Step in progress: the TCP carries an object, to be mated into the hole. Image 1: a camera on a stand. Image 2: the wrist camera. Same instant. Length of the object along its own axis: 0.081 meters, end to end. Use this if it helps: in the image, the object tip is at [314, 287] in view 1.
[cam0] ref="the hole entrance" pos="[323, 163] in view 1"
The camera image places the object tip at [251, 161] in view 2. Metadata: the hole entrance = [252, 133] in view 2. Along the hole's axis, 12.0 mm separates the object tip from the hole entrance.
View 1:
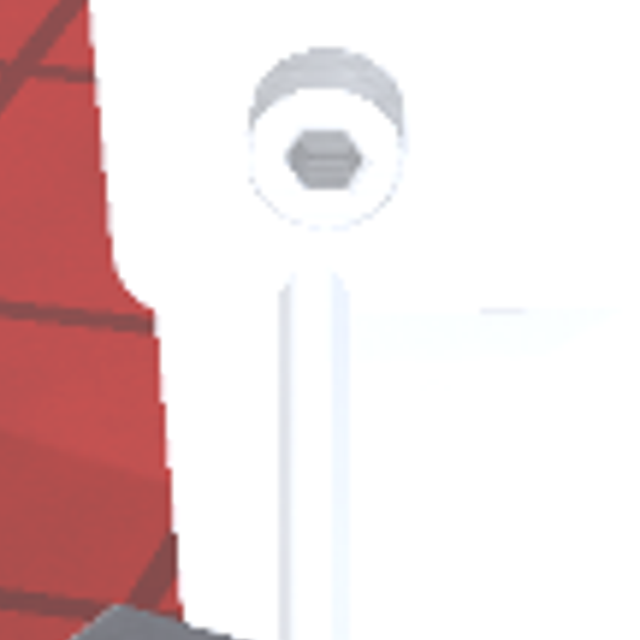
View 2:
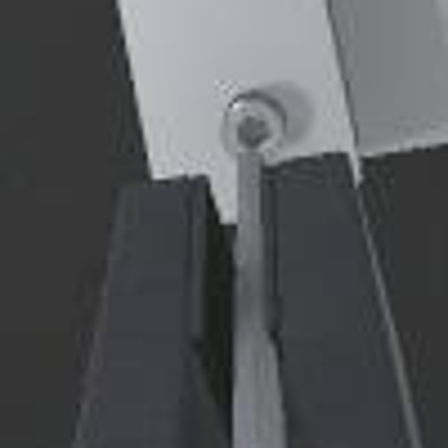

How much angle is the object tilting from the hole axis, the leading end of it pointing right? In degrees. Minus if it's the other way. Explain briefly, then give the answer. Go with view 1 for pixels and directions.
Leading end at [314, 287]
20 mm back along its center line: [314, 526]
If it were straight, that would be at [294, 499]
The difference has a component of 23.3 px right
At about 20.72 px/mm, that's 23.3 / 20.72 = 1.1 mm
Its tail end leans asin(1.1 / 20) = 3° that way, so its leading end points left
Final answer: -3
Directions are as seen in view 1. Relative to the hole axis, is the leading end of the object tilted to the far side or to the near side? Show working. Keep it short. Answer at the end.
If it were straight, the object would be seen about 31° from end-on
It's seen about 35° from end-on
Its tail end leans 35 - 31 = 4° to the far side, so its leading end points to the near side
Final answer: Near side
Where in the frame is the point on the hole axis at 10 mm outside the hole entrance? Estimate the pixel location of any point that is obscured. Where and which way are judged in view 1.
[314, 258]
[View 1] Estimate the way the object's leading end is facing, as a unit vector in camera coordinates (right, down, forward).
[0.00, -0.50, 0.87]
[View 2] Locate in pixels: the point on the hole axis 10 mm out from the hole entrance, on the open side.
[247, 156]
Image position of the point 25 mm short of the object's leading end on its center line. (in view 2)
[253, 221]
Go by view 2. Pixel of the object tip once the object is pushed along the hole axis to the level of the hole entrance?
[257, 132]
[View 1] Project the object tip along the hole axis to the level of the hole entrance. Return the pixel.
[324, 173]
